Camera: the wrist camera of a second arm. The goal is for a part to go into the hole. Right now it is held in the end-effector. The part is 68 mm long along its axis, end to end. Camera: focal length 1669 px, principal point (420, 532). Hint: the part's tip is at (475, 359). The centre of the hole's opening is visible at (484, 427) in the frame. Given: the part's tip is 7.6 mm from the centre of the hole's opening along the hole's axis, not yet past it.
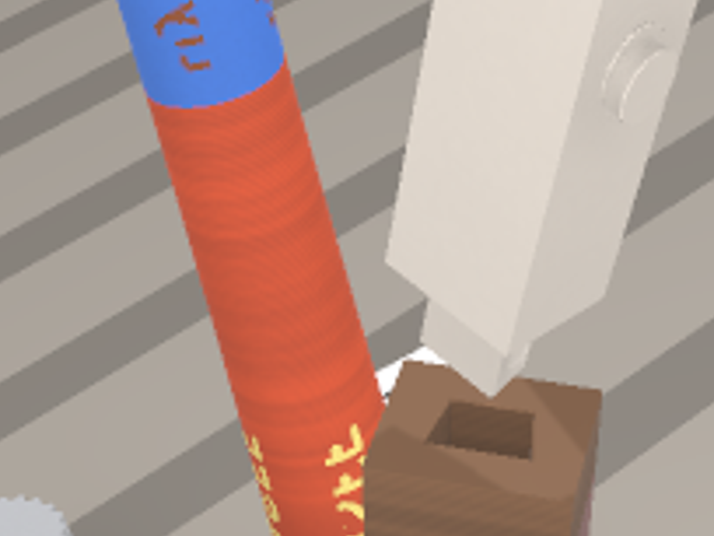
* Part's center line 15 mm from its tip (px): (520, 176)
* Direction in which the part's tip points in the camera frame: [-0.16, 0.65, 0.74]
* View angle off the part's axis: 48 degrees
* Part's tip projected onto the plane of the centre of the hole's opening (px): (473, 442)
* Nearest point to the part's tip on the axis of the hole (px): (487, 344)
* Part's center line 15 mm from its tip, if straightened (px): (479, 167)
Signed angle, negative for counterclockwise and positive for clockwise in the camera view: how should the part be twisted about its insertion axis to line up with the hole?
-30°
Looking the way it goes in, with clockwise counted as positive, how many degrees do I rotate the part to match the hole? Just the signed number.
-30
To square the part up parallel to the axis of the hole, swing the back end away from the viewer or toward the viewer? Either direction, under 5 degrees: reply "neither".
neither
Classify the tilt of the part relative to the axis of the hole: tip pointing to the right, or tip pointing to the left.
Left
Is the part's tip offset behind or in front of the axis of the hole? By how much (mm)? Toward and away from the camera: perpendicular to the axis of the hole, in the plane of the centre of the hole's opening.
In front, 1.6 mm
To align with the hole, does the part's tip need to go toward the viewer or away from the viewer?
Away
